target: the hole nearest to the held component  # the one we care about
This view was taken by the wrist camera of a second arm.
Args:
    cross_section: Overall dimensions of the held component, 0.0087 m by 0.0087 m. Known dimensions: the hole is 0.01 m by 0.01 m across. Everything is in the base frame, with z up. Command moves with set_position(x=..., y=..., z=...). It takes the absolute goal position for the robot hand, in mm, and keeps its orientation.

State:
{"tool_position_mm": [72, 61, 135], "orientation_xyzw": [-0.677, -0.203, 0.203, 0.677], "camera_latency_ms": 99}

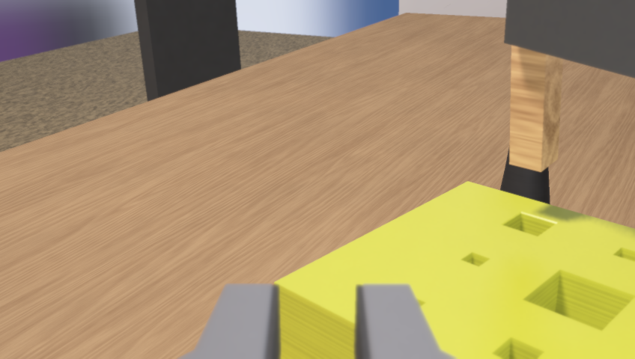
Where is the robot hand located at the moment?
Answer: [72, 61, 135]
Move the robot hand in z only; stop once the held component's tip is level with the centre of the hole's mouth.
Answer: set_position(x=72, y=61, z=119)
